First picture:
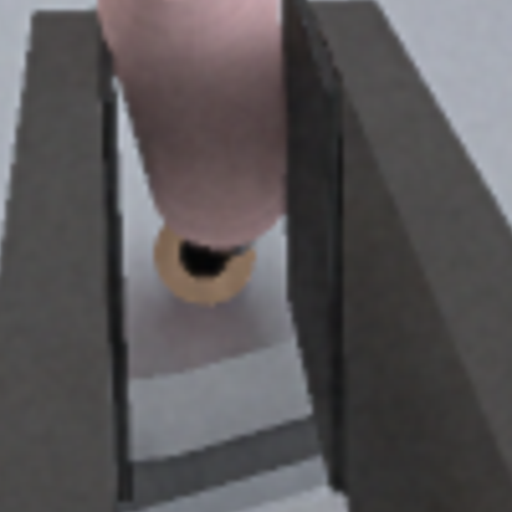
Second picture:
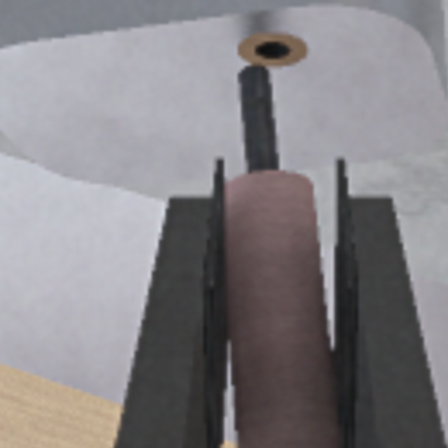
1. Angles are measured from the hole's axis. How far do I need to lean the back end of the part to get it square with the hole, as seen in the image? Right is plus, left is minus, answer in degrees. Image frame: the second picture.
-5°
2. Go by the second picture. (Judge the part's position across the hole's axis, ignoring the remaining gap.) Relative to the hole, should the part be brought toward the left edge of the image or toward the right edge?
It should be brought toward the right edge.
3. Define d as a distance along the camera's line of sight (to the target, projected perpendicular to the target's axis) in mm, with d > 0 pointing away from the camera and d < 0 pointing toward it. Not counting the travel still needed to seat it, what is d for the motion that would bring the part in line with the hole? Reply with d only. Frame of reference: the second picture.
-0.7
